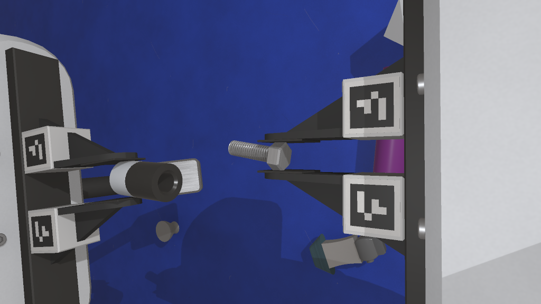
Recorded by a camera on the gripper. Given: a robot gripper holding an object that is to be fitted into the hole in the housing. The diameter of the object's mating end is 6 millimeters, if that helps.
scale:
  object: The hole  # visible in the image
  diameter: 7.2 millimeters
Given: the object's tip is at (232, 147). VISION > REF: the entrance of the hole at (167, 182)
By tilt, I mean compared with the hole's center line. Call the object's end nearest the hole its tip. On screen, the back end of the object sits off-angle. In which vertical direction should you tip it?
Up

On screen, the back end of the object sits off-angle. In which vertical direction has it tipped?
Down

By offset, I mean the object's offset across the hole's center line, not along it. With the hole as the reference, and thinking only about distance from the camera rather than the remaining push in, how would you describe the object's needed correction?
Closer to the camera
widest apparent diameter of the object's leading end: 15 px
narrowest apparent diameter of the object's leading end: 9 px
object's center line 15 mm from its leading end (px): (264, 153)
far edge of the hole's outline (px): (175, 182)
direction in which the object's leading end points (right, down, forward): [-0.84, -0.15, 0.52]
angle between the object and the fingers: 9°
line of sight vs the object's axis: 52°
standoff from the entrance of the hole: 11.8 mm
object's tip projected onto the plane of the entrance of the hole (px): (209, 147)
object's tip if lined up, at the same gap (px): (192, 185)
